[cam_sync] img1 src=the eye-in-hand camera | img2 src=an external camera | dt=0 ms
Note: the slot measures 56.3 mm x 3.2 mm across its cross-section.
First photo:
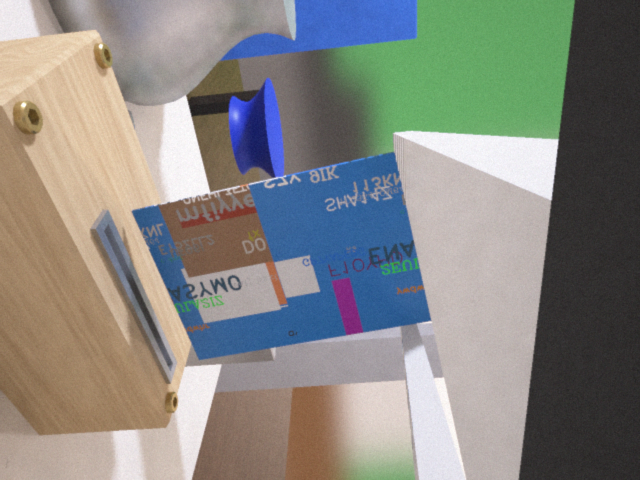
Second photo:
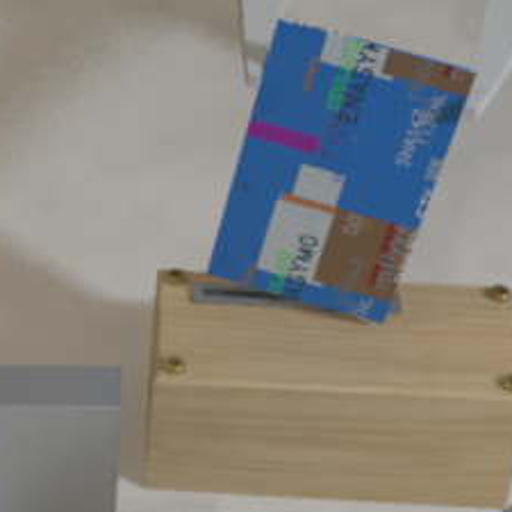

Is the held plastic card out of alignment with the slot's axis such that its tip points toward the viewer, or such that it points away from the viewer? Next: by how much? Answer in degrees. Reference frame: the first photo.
Away, 5.3°
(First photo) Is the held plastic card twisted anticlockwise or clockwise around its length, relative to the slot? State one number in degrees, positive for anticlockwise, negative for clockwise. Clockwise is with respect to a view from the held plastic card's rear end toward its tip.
-10.8
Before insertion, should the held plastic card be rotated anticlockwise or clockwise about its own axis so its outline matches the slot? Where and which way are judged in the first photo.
Anticlockwise
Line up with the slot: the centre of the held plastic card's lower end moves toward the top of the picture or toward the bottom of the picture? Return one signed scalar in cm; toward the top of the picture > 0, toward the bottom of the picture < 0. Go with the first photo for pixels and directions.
-0.39
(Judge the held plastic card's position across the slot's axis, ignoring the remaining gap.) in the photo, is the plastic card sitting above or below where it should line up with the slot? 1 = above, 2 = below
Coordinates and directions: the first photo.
1
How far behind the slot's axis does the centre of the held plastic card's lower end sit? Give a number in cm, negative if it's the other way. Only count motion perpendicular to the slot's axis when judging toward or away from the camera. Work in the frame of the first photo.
0.64
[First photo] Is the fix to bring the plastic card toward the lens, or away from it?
Toward the lens, 6.4 mm.
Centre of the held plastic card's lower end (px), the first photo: [167, 290]
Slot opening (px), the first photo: [143, 306]
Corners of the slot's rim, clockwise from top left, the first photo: [108, 223], [173, 363], [170, 371], [103, 231]
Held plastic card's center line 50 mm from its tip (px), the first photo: [329, 259]
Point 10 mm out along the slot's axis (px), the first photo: [176, 303]
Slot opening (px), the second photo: [296, 296]
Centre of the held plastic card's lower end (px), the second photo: [294, 298]
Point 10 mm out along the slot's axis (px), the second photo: [300, 269]
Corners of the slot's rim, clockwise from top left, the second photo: [202, 288], [391, 298], [391, 304], [202, 295]
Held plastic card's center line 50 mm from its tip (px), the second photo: [340, 157]
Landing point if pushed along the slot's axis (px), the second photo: [292, 311]
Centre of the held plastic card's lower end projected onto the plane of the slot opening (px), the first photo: [151, 292]
